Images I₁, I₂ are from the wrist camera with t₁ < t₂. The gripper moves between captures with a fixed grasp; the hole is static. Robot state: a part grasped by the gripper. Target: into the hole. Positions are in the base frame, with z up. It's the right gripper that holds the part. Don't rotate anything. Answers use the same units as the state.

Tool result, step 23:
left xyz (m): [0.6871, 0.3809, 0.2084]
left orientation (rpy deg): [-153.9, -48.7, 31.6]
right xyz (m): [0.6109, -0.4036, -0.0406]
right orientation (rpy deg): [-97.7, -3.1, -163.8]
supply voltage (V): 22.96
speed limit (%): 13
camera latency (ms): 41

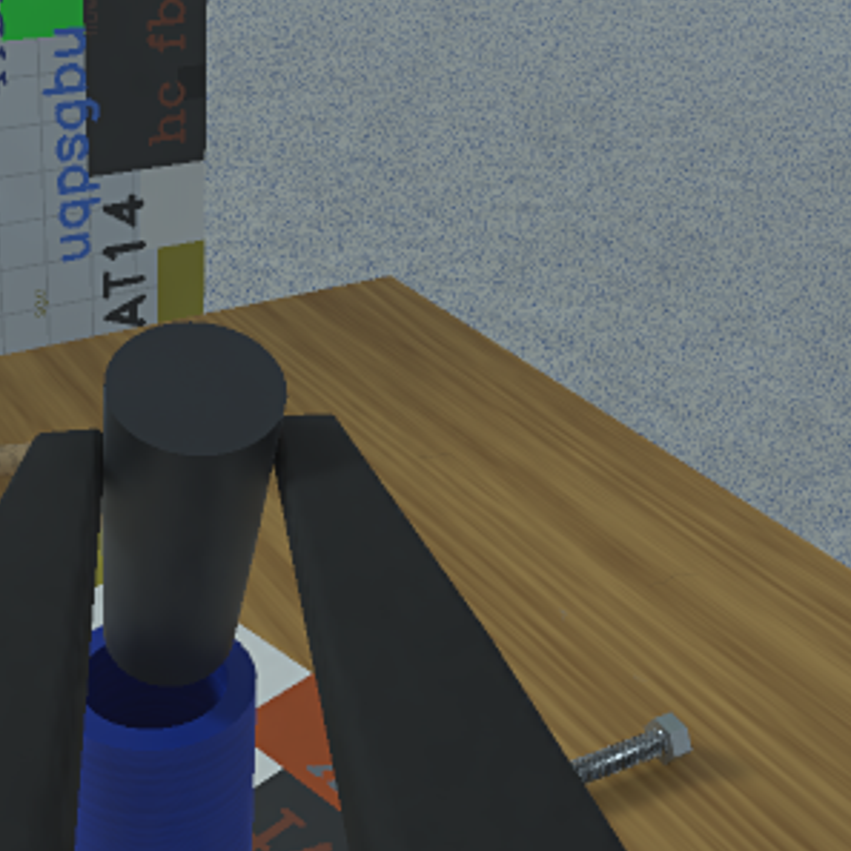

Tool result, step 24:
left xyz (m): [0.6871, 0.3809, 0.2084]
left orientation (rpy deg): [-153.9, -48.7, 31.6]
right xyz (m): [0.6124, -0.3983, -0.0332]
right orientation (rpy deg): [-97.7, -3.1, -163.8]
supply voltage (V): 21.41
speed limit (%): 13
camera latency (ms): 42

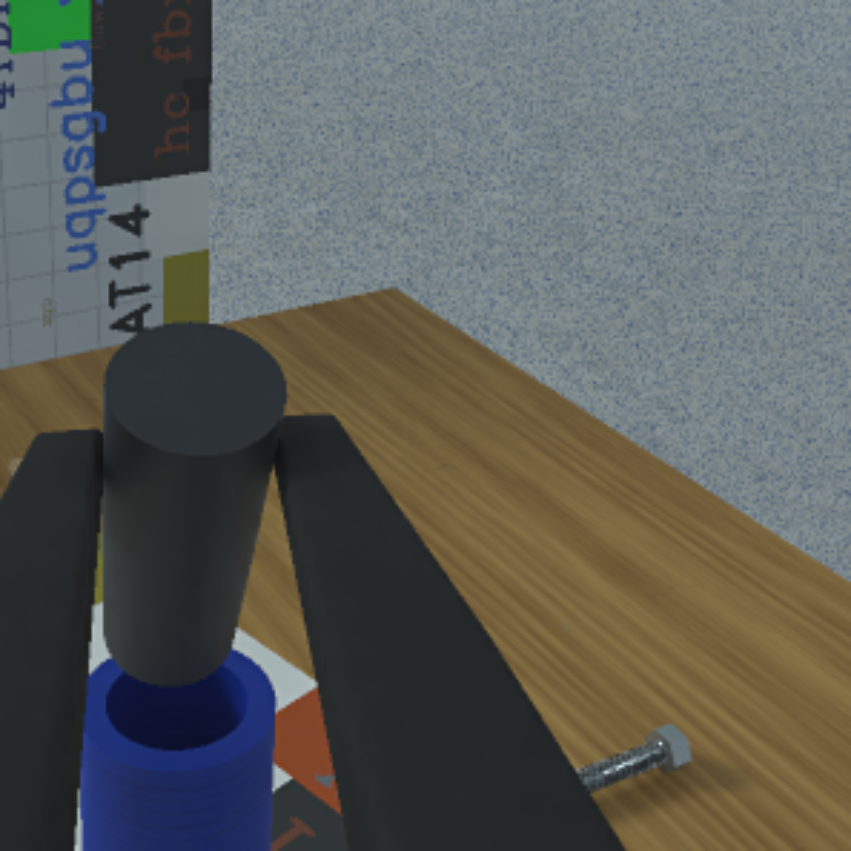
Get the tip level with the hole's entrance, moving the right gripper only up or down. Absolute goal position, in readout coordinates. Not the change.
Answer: [0.6124, -0.3983, -0.0445]
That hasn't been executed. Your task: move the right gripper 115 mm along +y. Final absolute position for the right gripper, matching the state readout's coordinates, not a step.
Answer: [0.6124, -0.2833, -0.0332]
